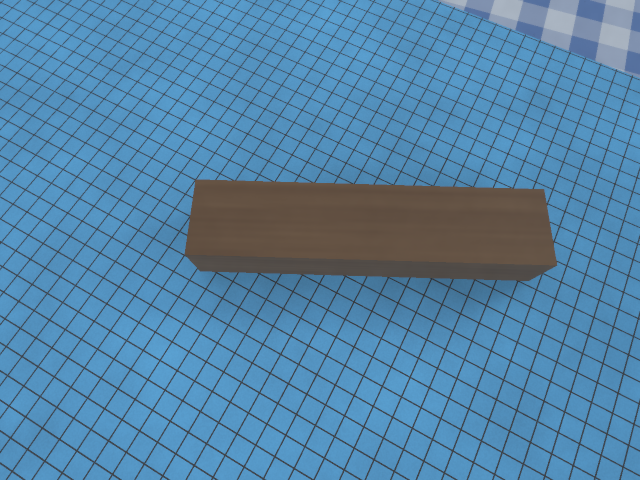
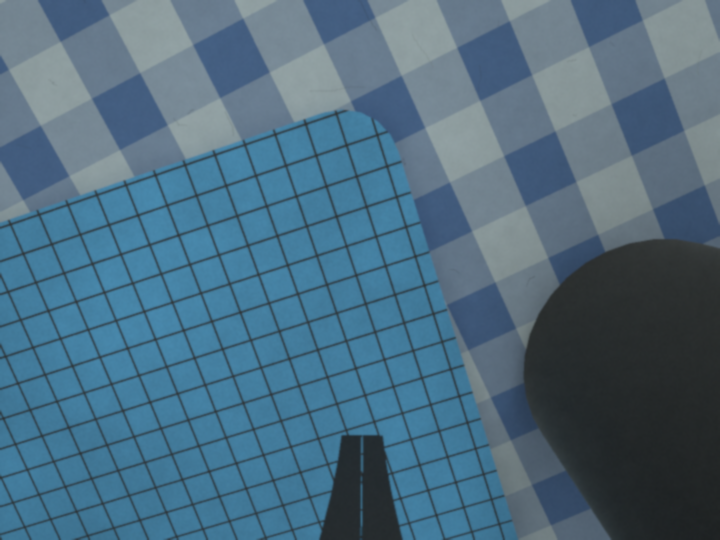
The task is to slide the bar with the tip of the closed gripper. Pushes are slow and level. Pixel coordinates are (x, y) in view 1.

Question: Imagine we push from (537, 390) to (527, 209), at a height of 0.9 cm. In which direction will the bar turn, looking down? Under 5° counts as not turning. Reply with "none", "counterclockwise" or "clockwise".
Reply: counterclockwise
